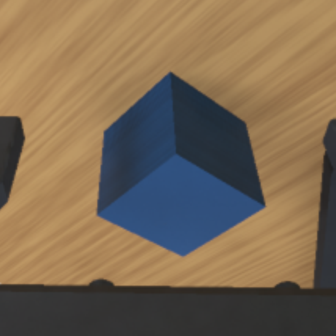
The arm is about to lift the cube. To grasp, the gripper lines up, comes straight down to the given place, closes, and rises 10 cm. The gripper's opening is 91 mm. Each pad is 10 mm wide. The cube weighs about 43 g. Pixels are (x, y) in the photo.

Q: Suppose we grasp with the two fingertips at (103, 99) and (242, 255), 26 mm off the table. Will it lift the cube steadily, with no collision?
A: Yes
